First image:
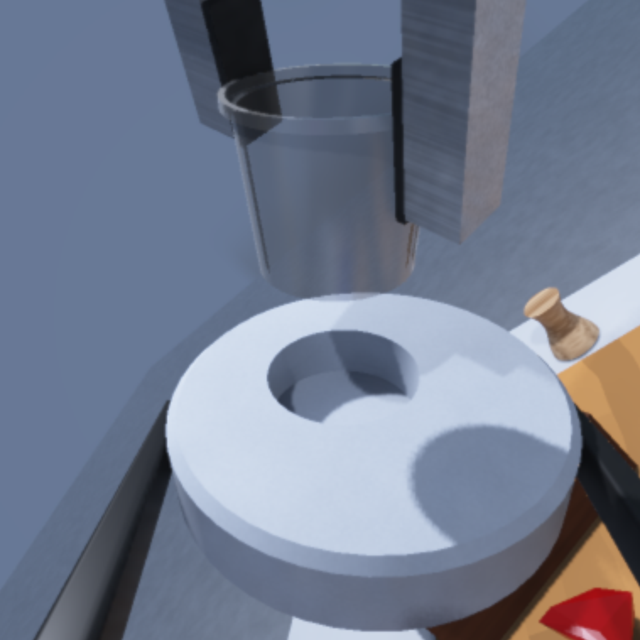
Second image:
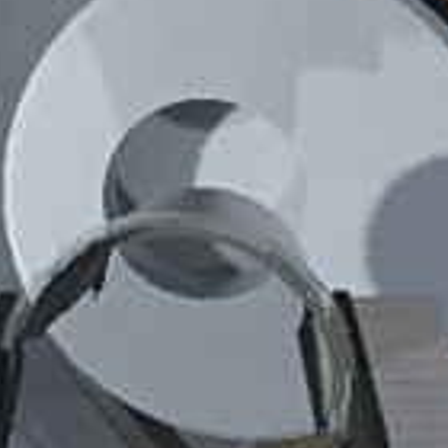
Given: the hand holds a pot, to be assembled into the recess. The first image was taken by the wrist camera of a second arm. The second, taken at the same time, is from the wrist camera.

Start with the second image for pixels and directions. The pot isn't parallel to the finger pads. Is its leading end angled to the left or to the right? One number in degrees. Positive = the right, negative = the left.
+8
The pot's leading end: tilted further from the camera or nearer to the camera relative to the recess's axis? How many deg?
0°
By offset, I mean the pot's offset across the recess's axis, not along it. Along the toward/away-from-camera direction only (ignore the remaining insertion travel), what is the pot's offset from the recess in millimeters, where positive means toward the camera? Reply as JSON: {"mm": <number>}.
{"mm": -4}
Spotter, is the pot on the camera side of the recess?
No
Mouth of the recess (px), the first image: (343, 372)
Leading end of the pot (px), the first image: (336, 261)
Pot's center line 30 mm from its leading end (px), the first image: (333, 89)
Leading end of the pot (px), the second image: (204, 292)
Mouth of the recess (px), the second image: (204, 201)
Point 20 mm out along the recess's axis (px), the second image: (190, 236)
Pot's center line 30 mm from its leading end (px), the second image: (174, 390)
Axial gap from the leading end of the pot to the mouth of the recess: 30 mm
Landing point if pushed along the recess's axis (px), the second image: (221, 231)
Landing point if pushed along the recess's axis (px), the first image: (338, 388)
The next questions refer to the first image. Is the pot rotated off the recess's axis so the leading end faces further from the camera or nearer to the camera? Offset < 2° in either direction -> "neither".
neither
